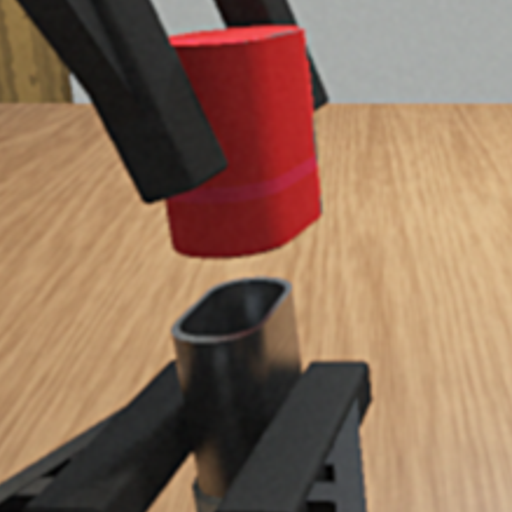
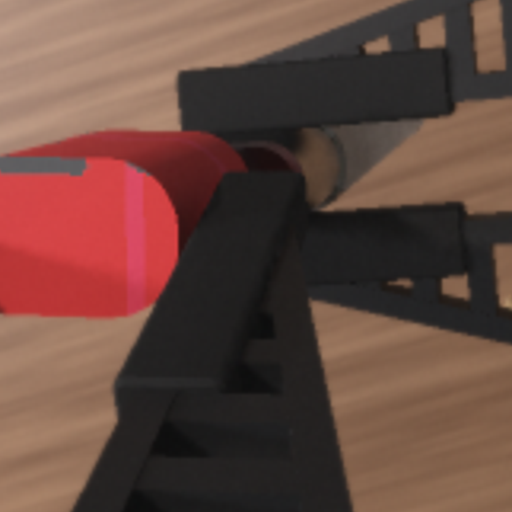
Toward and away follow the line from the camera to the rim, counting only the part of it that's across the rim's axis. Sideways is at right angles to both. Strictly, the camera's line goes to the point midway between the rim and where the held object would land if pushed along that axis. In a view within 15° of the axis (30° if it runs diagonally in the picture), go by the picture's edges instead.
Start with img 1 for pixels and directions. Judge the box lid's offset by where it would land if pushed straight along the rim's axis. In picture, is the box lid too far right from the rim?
Yes
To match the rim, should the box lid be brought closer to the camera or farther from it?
Closer
